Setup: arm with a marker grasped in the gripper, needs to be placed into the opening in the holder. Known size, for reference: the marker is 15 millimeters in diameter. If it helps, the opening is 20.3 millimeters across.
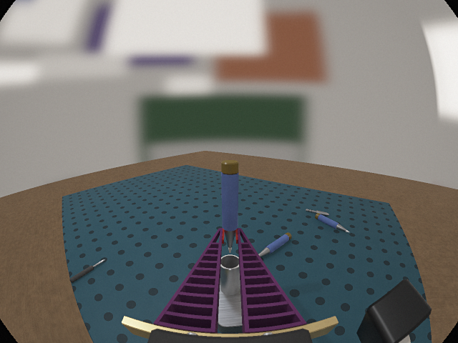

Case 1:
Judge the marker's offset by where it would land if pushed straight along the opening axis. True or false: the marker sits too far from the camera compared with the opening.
True
